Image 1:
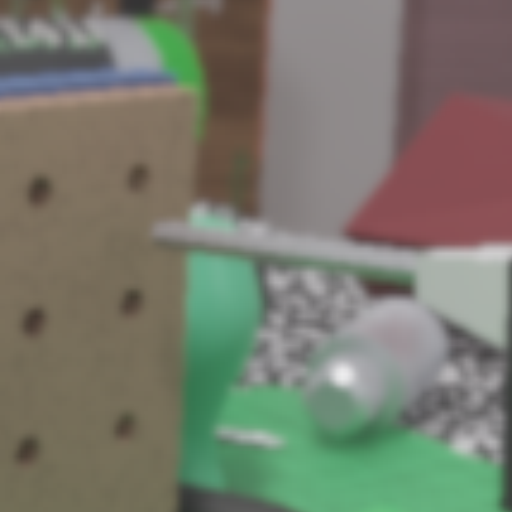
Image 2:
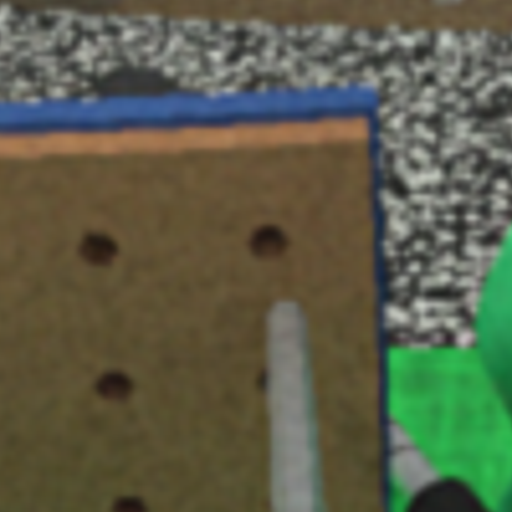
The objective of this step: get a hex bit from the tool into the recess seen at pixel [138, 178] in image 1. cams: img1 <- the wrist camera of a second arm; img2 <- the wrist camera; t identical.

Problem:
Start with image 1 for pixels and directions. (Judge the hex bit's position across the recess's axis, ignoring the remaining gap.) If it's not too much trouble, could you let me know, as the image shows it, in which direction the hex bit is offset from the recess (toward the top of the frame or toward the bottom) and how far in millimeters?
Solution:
Toward the bottom of the frame, 7 mm

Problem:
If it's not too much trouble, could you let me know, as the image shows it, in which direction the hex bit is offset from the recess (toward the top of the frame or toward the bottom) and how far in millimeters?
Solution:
Toward the bottom of the frame, 7 mm

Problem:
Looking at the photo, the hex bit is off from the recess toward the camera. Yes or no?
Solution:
No

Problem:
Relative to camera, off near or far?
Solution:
Far

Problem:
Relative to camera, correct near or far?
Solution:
Near

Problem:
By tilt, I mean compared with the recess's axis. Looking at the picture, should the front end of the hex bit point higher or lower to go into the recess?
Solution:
higher

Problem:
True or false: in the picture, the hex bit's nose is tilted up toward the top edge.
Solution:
False

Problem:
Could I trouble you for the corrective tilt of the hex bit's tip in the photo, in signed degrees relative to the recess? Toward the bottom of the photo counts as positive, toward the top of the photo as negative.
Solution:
-5°
